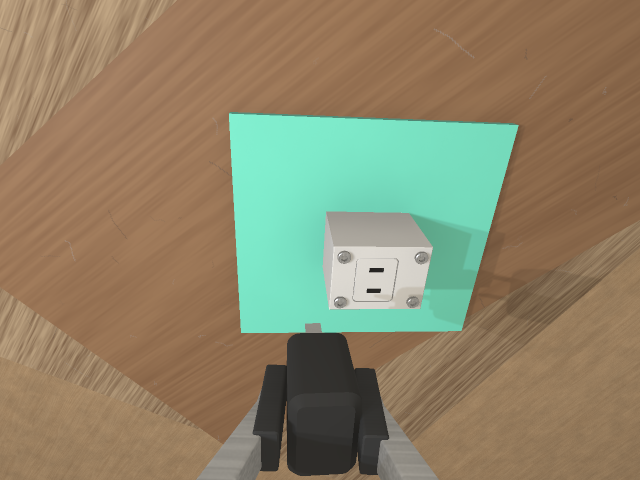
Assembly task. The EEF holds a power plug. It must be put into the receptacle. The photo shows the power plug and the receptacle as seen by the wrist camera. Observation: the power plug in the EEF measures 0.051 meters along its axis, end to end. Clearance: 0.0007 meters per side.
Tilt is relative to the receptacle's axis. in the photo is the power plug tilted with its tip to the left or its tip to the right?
left
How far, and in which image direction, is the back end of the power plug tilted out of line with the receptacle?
2° to the right
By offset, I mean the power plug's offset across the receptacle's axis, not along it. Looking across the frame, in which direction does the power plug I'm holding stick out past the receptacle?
To the left.
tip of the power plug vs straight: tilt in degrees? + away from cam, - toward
+5°
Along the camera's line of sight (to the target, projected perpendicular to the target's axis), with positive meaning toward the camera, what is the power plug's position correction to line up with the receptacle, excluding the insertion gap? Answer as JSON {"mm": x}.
{"mm": -8.7}
